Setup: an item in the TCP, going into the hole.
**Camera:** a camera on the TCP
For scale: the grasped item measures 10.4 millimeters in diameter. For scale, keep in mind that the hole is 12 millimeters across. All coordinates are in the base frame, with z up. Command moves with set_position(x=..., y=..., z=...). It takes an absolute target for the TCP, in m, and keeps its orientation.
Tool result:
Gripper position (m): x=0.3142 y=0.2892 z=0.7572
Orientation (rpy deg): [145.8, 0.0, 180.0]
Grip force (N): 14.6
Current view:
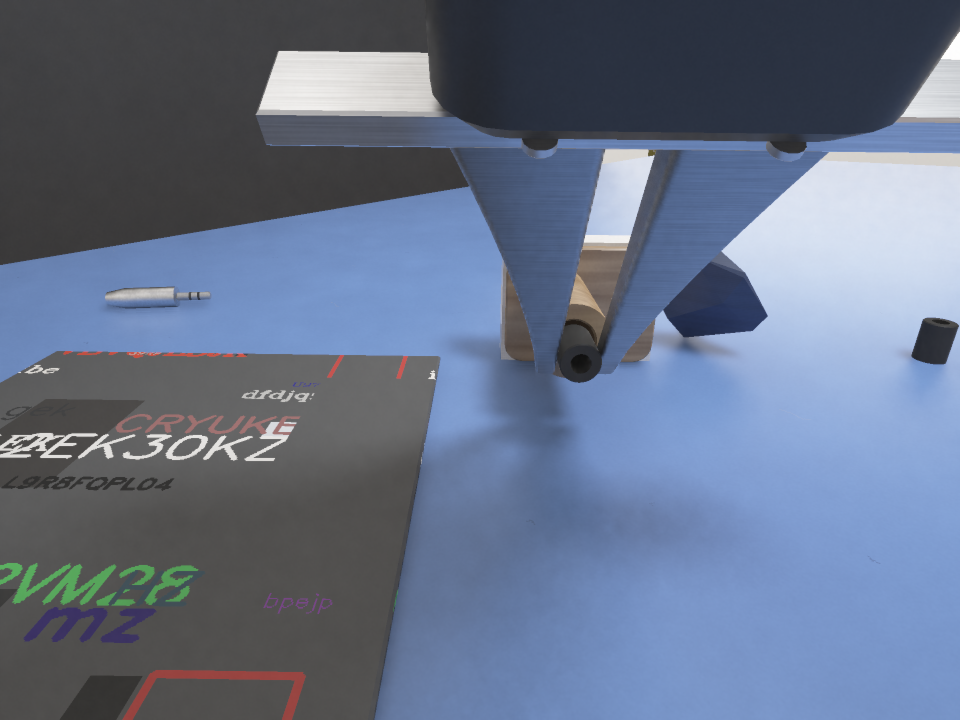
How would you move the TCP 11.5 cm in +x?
set_position(x=0.4292, y=0.2892, z=0.7572)
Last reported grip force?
14.6 N
